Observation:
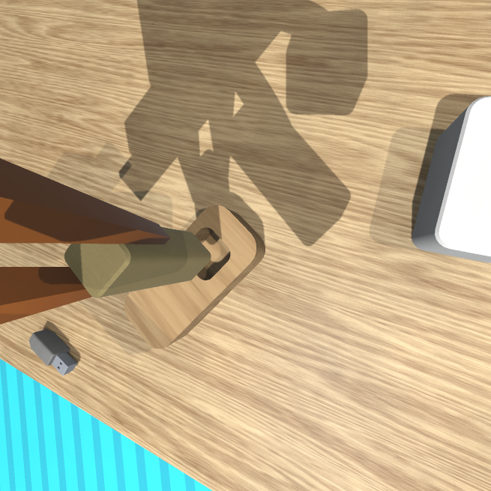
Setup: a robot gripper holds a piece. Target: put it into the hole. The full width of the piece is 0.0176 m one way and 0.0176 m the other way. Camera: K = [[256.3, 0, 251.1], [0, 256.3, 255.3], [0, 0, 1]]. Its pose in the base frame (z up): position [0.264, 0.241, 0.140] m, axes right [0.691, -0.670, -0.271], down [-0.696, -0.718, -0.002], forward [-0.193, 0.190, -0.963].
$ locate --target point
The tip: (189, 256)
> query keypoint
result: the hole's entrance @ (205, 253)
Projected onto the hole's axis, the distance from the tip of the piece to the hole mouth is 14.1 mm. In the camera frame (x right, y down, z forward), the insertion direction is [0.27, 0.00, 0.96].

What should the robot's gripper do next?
It's lined up and straight, so slide it straight in.
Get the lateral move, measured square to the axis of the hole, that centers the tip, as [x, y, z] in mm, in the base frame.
[1.8, 0.1, 0.0]
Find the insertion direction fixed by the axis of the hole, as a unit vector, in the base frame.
[0.00, 0.00, -1.00]
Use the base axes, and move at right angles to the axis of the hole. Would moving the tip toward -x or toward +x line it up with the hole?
+x
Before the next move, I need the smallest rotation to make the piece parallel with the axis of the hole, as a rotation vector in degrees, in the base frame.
[0, 0, 0]
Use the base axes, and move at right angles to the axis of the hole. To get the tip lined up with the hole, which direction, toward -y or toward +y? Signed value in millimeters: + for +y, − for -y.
0.1
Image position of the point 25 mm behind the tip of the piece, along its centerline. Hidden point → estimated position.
(155, 256)
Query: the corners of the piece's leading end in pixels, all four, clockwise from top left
(189, 231), (212, 256), (189, 280), (168, 256)
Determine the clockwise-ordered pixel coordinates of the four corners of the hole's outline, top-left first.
(206, 222), (234, 254), (205, 284), (178, 253)
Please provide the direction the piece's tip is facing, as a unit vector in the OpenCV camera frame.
[0.27, 0.00, 0.96]
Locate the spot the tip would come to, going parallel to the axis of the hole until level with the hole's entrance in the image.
(203, 256)
